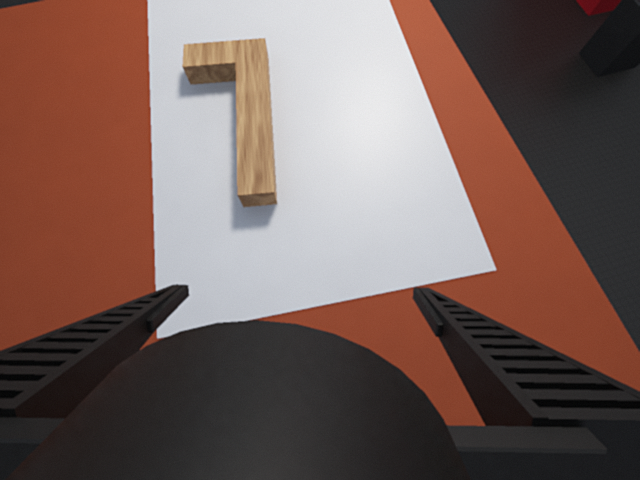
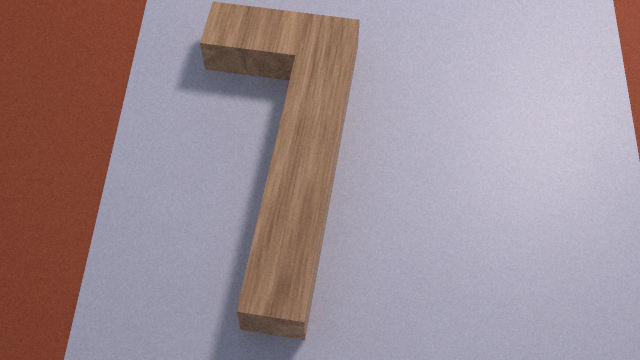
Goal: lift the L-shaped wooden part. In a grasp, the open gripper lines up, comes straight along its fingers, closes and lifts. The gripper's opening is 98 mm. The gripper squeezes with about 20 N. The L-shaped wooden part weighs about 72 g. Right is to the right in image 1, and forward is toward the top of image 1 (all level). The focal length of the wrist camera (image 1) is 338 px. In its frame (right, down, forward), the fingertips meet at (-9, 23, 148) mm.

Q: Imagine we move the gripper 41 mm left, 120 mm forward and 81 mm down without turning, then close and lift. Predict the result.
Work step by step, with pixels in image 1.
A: Open fingertips: (195, 162) and (319, 163)
Their height above the table: 19 mm
Way in: clear.
The fingers overlap it by 4 mm from their tips.
Width at the pads: 27 mm
Once gripped, the pads press on it about 10° from head-on.
Weight: about 72 g
Center of mass: (244, 103)
The pads can hold that.
Answer: It's held firmly, and lifts cleanly.
